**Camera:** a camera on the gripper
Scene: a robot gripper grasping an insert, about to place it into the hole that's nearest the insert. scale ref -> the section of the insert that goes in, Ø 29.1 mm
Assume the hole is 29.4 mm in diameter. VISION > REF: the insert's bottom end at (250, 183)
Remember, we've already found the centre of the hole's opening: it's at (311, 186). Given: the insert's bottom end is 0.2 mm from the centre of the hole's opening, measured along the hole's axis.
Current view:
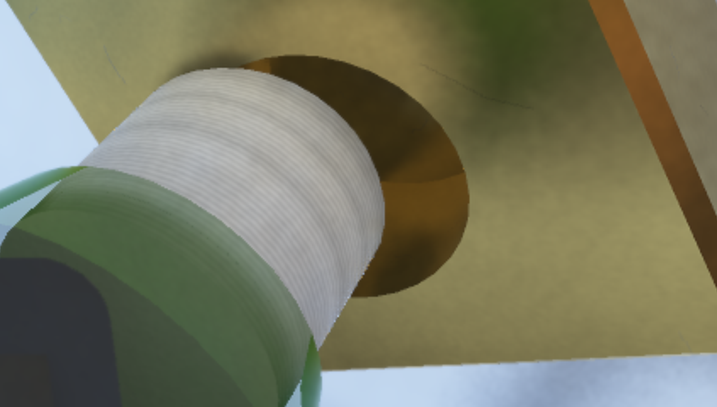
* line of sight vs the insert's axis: 43 degrees
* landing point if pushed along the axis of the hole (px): (251, 182)
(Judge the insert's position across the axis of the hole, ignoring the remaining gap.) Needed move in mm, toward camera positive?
4 mm
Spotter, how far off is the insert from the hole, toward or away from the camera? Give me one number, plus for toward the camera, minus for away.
-4 mm
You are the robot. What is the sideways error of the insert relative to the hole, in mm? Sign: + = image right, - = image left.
-5 mm
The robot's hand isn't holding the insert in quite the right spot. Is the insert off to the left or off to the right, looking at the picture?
It's off to the left.
